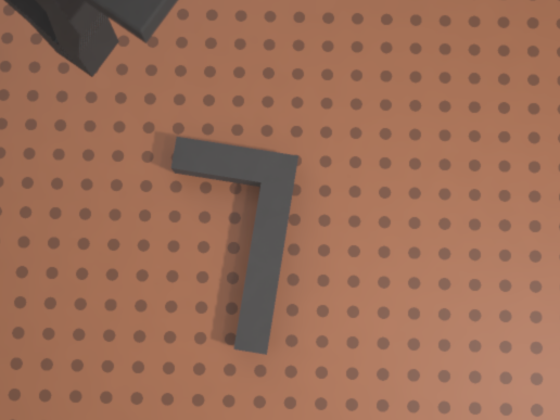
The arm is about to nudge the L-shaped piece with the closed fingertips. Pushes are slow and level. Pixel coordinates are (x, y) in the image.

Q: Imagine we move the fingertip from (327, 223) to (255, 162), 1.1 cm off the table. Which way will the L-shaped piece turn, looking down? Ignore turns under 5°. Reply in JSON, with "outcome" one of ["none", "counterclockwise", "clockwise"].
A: {"outcome": "counterclockwise"}
